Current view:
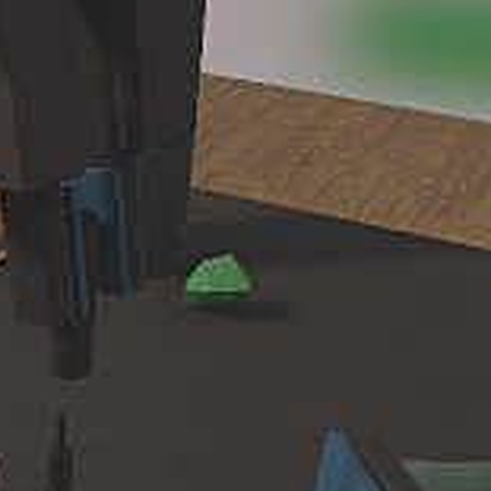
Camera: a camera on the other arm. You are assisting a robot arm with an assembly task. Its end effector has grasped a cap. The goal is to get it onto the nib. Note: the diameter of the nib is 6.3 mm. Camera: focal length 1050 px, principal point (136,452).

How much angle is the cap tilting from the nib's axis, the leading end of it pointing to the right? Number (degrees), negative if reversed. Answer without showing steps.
0
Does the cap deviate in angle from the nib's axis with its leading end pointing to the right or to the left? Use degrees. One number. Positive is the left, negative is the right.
0
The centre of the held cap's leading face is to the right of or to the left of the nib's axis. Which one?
right
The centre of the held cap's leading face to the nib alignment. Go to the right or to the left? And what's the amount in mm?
left, 1.8 mm
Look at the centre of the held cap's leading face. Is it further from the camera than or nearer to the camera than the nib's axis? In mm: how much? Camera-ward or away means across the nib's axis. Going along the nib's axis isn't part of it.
further, 1.3 mm
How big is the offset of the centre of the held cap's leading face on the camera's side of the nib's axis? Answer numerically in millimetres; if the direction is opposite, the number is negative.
-1.3
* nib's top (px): (61,413)
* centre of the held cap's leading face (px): (70,369)
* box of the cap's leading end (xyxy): [48, 359, 92, 380]
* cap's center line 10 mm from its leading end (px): (71,329)
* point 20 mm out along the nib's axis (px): (63,334)
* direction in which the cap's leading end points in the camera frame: [-0.06, 0.84, 0.54]
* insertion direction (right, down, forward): [-0.06, 0.84, 0.54]
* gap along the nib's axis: 10.6 mm
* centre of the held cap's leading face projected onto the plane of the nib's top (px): (69,410)
